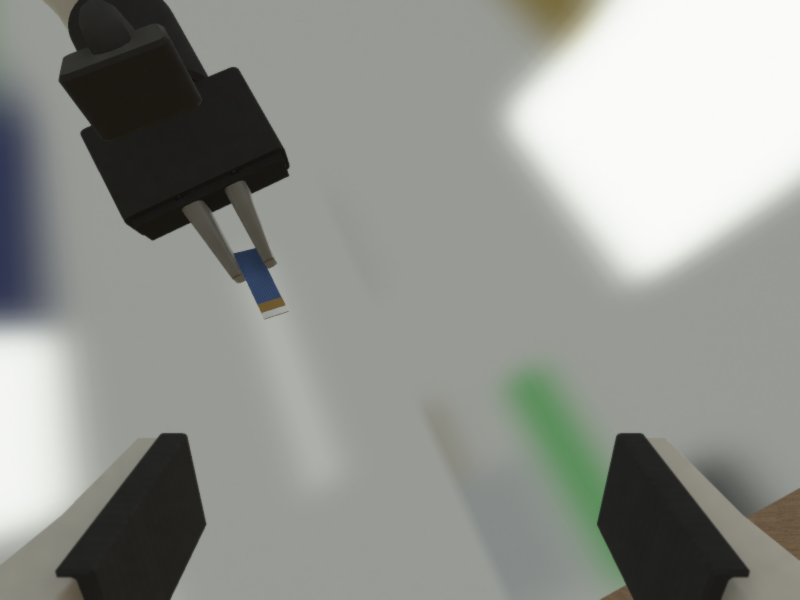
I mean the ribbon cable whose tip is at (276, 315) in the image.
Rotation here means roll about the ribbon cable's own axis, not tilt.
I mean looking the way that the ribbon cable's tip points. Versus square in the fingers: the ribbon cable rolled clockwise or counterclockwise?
counterclockwise
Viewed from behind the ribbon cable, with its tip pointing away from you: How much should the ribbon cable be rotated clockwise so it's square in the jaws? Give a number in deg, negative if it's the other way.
20
